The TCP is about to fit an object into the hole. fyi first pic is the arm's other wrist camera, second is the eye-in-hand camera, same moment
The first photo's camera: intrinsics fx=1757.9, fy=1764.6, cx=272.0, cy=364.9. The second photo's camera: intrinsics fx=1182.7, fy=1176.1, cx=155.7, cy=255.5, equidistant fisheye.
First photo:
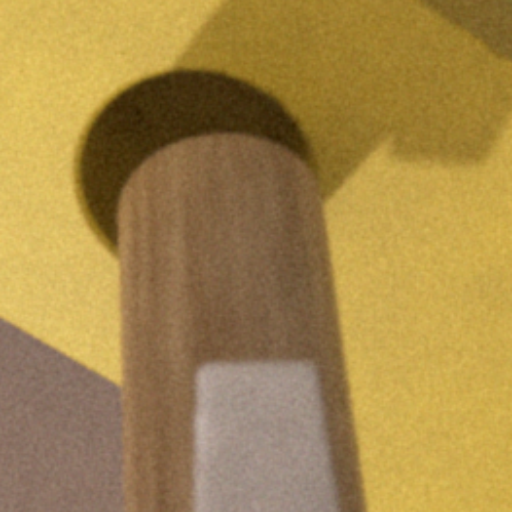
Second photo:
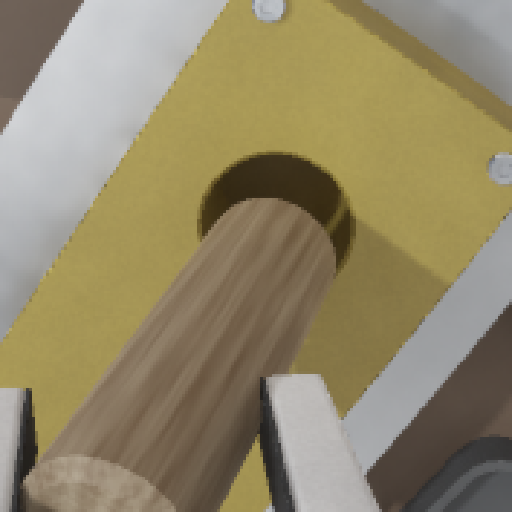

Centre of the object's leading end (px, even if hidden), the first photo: [220, 201]
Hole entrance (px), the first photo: [196, 181]
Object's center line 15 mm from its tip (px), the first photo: [228, 305]
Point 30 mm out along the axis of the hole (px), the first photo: [168, 341]
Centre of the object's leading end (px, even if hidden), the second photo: [274, 252]
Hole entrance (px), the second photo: [276, 227]
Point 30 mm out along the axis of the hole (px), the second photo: [265, 297]
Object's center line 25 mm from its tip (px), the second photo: [227, 329]
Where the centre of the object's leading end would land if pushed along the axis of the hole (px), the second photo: [276, 244]
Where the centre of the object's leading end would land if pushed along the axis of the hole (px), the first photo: [222, 182]
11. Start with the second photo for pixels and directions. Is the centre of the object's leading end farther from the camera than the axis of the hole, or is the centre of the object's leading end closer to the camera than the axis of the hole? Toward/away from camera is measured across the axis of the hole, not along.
Farther
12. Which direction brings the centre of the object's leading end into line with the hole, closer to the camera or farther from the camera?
Closer
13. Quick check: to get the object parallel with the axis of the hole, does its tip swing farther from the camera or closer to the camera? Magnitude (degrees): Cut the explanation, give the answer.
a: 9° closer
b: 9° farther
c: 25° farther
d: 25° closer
b
